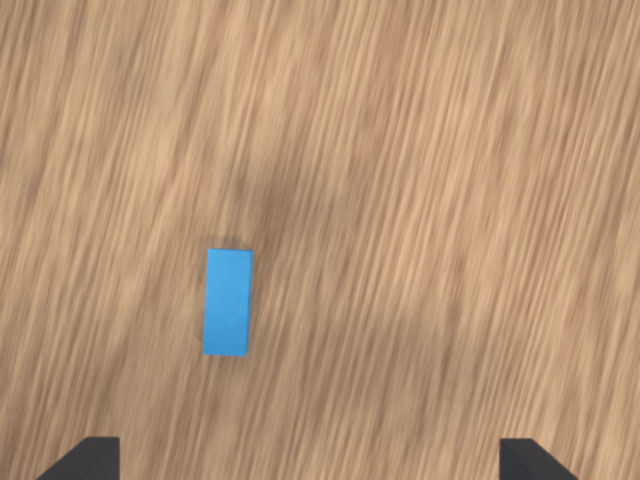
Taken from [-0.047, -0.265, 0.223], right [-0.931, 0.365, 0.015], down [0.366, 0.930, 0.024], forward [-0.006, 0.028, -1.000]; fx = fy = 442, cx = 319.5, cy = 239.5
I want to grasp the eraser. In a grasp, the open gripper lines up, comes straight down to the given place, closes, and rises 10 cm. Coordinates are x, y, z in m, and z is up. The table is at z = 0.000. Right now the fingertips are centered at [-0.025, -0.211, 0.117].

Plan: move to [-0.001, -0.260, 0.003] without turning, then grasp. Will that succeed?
Yes.
